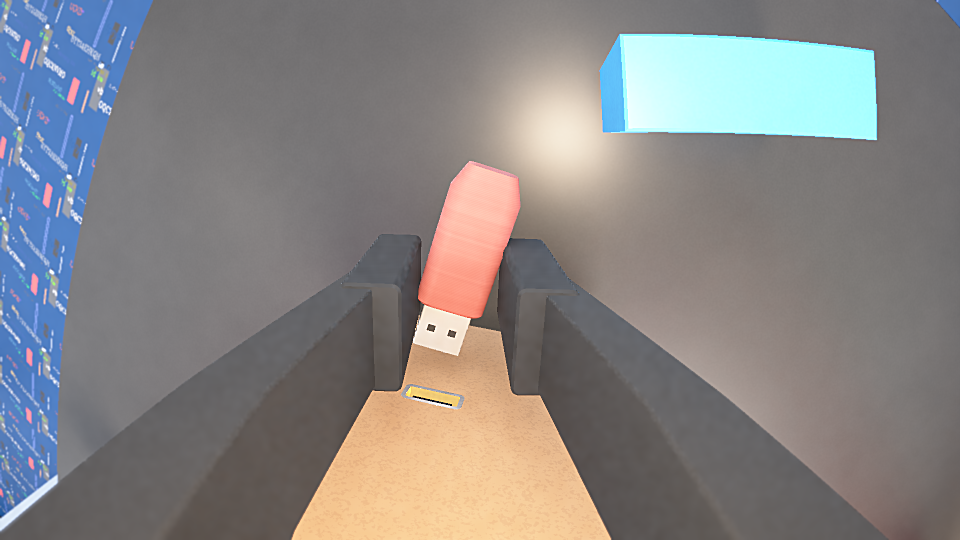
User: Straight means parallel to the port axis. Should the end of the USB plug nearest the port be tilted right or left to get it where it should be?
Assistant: right
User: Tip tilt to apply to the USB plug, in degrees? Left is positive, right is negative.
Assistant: -10°
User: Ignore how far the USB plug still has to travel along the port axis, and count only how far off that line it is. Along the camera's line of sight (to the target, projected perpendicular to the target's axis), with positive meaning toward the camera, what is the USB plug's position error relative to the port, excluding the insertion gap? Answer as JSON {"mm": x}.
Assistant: {"mm": -13}
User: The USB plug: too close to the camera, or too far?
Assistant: Too far
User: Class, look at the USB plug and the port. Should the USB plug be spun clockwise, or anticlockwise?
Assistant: clockwise
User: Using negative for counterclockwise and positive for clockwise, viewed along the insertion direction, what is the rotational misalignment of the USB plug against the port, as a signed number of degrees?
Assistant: -11°
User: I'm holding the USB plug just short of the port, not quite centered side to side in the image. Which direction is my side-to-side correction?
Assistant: Rightward.
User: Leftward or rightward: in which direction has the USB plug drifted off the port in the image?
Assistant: Leftward
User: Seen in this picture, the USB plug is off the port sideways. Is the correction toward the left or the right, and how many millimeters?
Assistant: Toward the right, 1 mm
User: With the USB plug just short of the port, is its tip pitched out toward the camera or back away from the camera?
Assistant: Back away from the camera
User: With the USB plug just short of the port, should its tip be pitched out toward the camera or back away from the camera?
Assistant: Out toward the camera
